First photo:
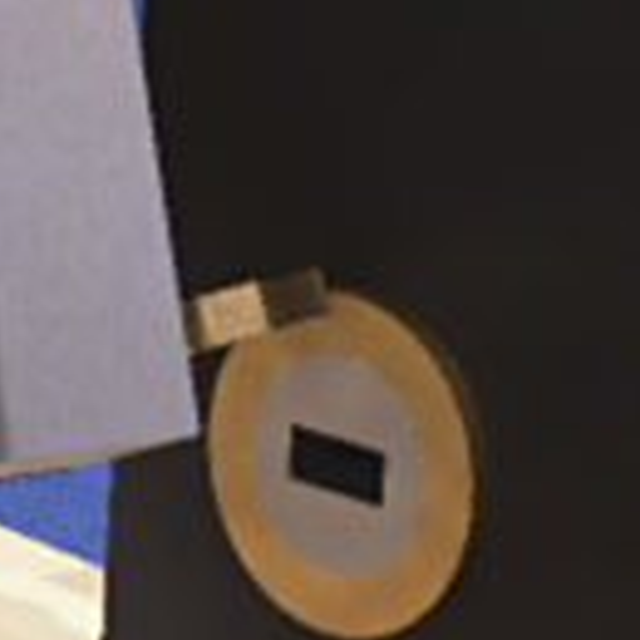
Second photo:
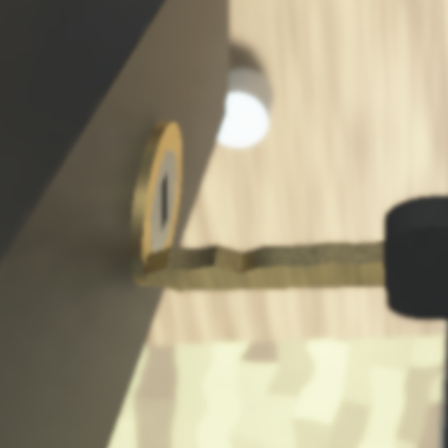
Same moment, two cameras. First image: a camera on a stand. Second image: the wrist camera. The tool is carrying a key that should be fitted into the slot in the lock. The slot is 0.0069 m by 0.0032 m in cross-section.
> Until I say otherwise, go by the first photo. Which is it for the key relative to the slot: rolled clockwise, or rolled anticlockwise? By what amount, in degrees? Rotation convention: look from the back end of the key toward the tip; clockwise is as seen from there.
25 deg anticlockwise
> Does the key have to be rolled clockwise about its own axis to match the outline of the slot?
Yes
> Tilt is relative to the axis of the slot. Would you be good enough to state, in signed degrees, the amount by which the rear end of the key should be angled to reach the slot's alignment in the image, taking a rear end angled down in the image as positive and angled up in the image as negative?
-3°
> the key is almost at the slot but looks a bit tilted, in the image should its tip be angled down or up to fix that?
its tip should be angled down.
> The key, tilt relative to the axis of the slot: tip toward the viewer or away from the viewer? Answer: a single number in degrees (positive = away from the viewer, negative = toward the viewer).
5
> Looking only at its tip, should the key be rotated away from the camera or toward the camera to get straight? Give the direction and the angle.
Toward the camera, 5°
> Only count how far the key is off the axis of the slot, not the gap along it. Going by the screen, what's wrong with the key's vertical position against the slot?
It's high
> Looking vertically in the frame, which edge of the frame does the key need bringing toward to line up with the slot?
The bottom edge
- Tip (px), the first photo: (312,295)
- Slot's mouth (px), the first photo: (336,465)
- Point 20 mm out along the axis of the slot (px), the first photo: (68,530)
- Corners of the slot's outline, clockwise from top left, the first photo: (291,422), (387,453), (382,509), (287,477)
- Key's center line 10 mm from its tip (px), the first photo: (197,325)
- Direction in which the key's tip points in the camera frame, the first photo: [0.52, -0.16, 0.84]
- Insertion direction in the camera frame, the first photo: [0.60, -0.13, 0.79]
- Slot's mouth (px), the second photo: (164,201)
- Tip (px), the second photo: (147,268)
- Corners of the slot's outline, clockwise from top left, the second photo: (167,169), (167,217), (161,234), (160,185)
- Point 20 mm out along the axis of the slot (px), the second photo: (331,213)
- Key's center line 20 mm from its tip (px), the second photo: (327,264)
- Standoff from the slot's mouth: 0 mm
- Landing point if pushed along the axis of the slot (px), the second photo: (144,268)
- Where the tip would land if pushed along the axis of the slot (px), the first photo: (316,294)
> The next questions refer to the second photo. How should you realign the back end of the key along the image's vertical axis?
Tilt it down
